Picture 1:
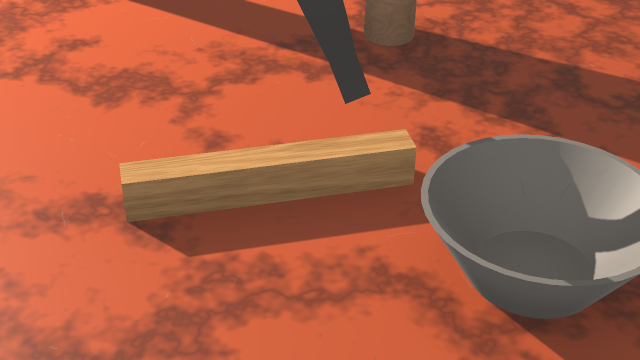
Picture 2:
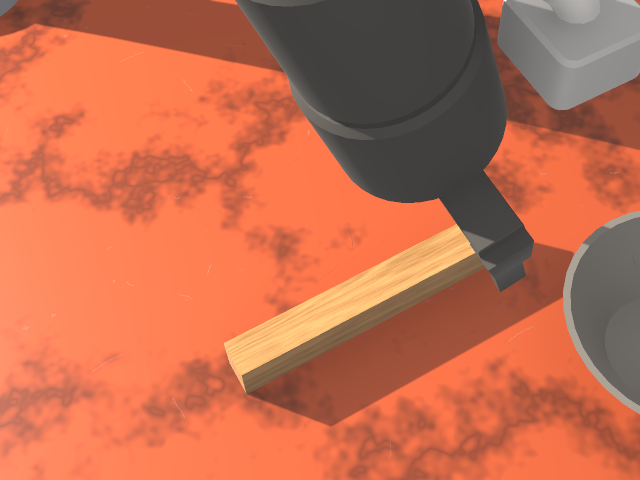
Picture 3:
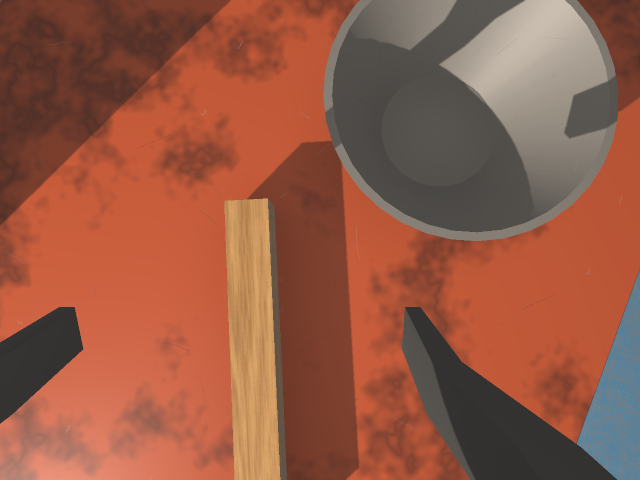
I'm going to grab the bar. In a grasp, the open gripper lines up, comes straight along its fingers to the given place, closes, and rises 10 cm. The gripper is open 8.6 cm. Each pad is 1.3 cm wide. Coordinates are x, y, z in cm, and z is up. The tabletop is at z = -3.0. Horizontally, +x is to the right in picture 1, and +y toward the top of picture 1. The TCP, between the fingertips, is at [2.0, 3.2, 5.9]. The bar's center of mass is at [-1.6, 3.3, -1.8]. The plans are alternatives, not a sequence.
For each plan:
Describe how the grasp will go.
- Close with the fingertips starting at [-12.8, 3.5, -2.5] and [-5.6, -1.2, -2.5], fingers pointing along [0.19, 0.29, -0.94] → It slips out as the fingers close.
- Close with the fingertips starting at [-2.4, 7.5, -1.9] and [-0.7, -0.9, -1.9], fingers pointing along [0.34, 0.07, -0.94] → It's held firmly, and lifts cleanly.
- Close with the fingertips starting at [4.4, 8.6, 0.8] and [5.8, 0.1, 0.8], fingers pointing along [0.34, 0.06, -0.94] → The fingers miss it, and close on air.
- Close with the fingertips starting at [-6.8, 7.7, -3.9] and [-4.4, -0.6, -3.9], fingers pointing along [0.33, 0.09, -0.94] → A finger hits the table on the way in.
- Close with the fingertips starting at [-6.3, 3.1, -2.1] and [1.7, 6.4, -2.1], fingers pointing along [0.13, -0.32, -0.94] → A finger hits the bar on the way in.
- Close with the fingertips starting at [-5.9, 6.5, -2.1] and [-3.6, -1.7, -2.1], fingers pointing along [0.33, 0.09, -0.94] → It's held firmly, and lifts cleanly.
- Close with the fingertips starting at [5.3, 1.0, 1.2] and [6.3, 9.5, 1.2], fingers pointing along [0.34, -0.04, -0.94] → The fingers miss it, and close on air.
